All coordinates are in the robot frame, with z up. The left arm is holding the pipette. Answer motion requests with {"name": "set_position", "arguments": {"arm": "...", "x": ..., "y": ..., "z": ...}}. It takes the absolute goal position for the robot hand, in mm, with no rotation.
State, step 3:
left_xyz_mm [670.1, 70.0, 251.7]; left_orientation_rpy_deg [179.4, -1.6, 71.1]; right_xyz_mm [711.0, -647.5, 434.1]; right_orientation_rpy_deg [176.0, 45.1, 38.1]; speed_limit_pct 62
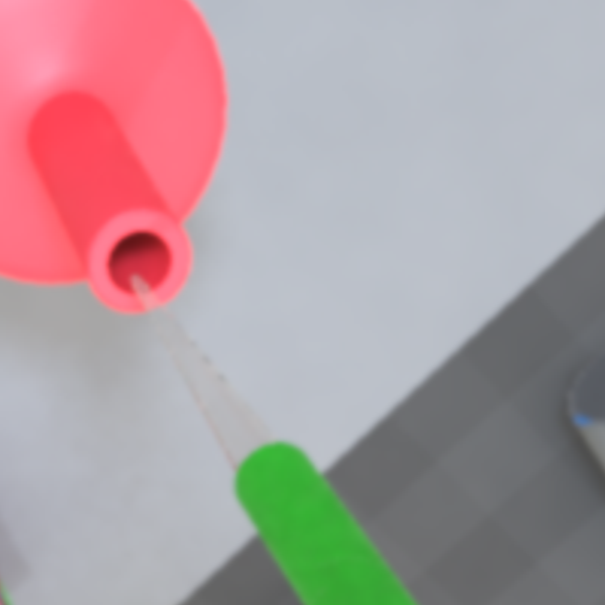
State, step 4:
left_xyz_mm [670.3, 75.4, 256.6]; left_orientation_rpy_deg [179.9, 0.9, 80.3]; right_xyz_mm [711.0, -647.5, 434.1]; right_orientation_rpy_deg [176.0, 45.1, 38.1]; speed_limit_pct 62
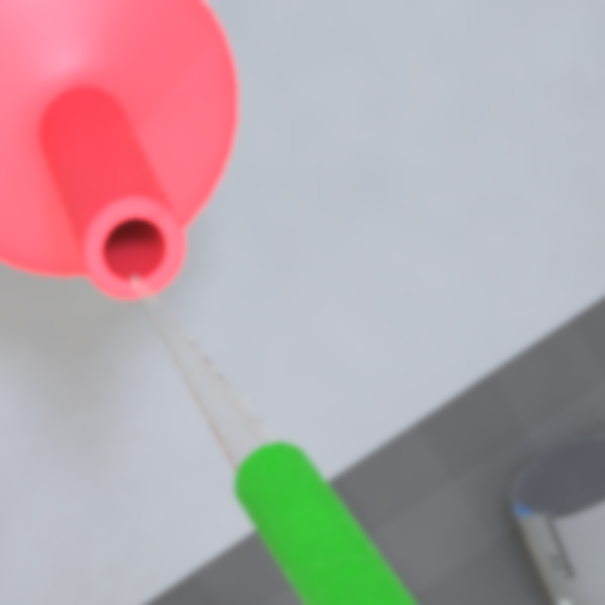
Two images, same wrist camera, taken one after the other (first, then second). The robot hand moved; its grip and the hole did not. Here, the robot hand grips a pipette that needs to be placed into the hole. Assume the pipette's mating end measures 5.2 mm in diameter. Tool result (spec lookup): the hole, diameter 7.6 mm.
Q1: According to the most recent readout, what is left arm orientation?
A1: [179.9, 0.9, 80.3]

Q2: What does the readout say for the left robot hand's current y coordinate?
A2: 75.4 mm

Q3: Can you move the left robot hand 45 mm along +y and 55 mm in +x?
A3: {"name": "set_position", "arguments": {"arm": "left", "x": 725.3, "y": 120.4, "z": 256.6}}

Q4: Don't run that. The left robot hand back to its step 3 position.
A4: {"name": "set_position", "arguments": {"arm": "left", "x": 670.1, "y": 70.0, "z": 251.7}}
